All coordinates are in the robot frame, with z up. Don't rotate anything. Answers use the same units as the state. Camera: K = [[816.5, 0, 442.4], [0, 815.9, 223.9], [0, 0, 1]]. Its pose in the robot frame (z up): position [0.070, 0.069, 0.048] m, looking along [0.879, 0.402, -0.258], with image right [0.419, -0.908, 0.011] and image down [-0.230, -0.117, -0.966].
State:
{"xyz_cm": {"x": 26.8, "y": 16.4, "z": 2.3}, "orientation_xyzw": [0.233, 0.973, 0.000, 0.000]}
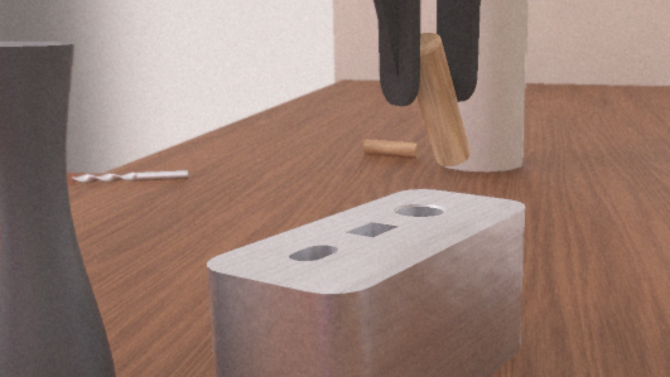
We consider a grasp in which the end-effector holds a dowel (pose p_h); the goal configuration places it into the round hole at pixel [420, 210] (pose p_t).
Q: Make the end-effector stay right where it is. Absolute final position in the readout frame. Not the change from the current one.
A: {"x": 26.8, "y": 16.4, "z": 2.3}
